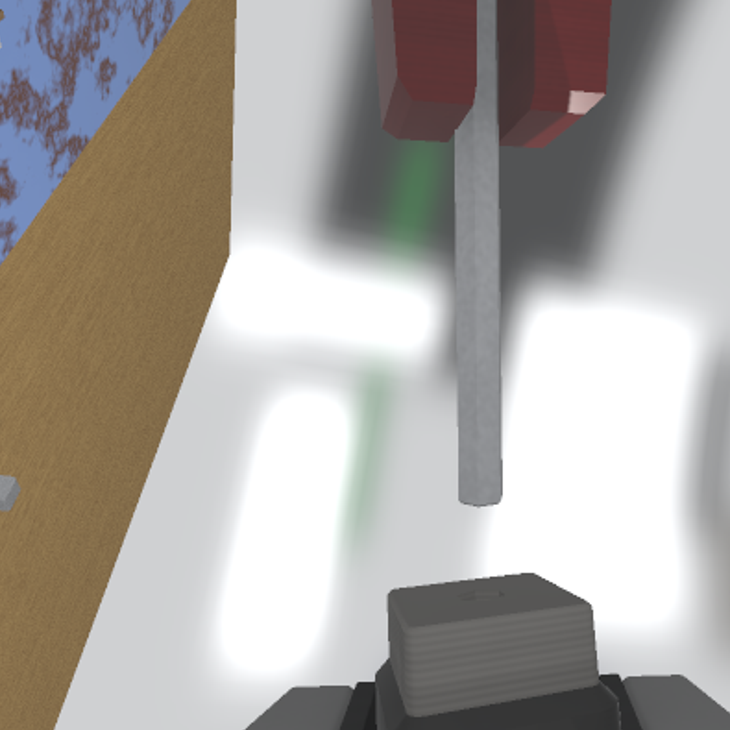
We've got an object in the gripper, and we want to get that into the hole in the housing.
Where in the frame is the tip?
x=481, y=500
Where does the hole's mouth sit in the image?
x=480, y=595
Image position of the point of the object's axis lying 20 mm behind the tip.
x=478, y=298
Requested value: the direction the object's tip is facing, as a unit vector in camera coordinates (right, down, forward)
[0.01, 1.00, 0.02]
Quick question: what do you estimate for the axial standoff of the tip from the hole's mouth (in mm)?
9.2
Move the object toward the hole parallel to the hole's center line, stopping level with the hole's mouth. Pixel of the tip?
x=487, y=600
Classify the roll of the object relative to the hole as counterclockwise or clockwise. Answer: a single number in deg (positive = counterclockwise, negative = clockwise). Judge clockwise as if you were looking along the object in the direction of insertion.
-21
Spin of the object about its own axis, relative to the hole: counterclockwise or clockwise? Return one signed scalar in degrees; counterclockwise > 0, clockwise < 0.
-21
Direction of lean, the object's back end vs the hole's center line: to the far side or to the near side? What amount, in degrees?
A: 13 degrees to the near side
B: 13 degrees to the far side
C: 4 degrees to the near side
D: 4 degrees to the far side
A
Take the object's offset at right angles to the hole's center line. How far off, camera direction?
2.3 mm too close to the camera.
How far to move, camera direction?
2.3 mm away from the camera.
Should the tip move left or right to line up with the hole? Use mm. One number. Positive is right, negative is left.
-0.6
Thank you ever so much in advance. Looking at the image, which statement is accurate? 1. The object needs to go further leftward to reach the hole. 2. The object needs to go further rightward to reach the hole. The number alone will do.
1
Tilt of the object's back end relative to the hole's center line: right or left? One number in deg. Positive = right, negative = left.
3
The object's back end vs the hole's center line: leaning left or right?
right
